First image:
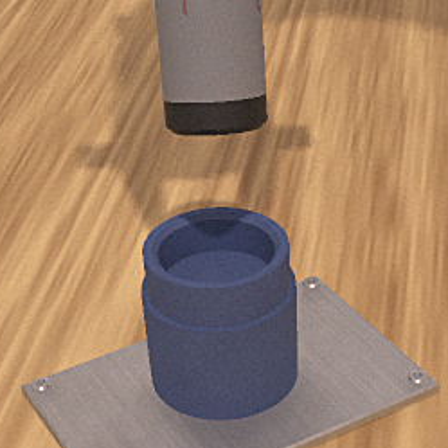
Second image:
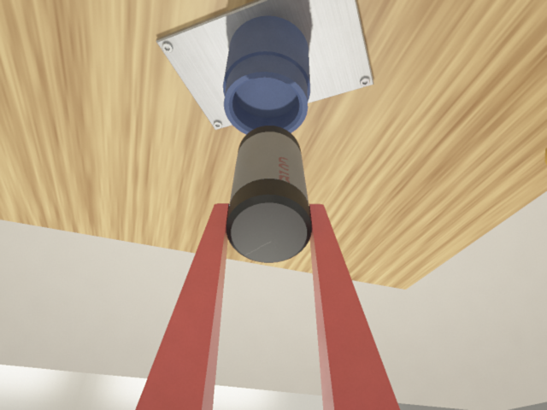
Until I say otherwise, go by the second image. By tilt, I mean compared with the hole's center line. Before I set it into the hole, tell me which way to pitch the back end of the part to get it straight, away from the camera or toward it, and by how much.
Away from the camera by 20°
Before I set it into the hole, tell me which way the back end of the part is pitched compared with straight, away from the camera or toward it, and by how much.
Toward the camera by 20°
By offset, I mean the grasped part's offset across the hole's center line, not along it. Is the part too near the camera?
Yes
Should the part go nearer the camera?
No
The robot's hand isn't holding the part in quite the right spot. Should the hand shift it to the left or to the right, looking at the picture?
It should shift it to the left.
